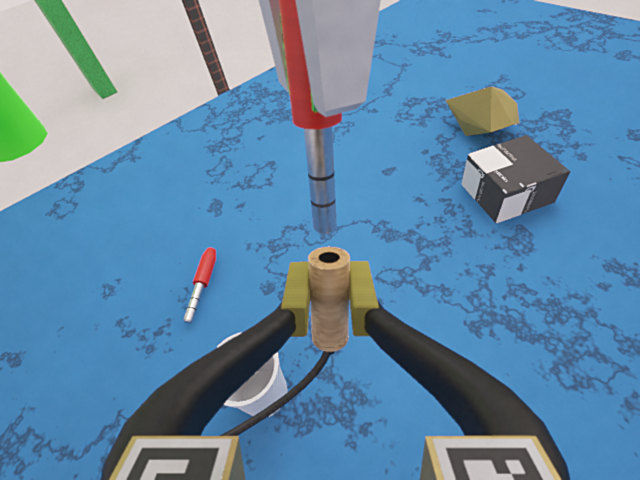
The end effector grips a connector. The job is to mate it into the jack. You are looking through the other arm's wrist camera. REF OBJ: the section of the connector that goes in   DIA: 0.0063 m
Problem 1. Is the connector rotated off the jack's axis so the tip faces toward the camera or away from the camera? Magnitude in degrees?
9° away
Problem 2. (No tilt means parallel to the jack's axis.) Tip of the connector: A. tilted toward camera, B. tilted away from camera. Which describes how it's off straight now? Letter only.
B
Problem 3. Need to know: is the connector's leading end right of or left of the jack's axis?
left
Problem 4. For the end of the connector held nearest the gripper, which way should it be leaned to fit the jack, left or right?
right
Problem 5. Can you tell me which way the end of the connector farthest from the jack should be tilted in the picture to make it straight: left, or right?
Right
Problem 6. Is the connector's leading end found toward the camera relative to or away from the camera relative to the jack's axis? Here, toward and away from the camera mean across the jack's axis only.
toward
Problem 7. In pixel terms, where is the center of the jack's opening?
(329, 257)
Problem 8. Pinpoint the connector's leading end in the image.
(325, 228)
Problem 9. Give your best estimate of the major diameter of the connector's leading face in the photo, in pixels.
16
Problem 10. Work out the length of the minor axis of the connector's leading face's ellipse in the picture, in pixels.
10
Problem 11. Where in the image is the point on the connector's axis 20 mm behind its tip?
(320, 161)
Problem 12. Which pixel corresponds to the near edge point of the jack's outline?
(329, 263)
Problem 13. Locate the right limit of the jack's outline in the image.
(340, 257)
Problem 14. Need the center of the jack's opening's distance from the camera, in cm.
11.1 cm
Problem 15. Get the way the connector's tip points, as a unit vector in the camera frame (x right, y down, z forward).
[0.06, 0.78, 0.63]
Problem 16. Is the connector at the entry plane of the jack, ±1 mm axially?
no
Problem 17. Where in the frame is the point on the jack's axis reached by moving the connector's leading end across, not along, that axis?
(328, 218)
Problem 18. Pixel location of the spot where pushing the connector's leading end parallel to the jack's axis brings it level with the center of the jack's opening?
(325, 269)
